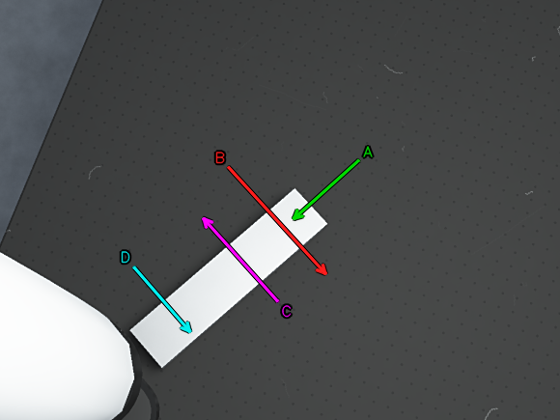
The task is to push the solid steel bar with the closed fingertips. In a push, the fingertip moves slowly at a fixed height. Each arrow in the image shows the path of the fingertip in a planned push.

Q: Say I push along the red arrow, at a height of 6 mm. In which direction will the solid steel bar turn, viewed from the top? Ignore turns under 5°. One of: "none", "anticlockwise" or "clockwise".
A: clockwise
